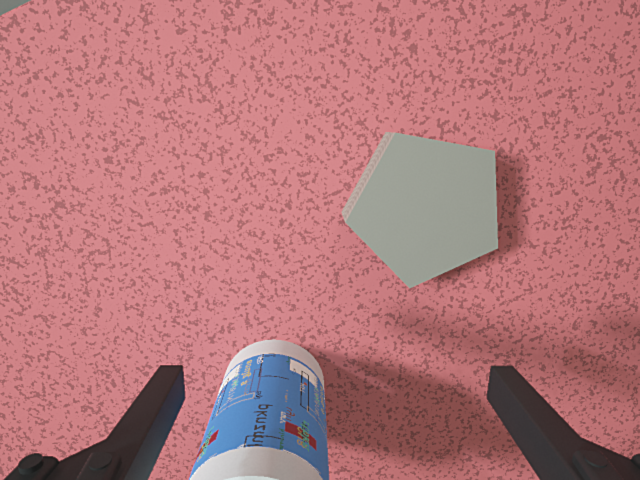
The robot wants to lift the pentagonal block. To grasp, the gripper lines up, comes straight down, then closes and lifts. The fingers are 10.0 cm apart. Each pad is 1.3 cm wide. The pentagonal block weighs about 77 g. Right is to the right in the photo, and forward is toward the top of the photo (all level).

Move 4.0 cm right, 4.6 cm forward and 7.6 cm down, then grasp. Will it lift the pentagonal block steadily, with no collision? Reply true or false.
true
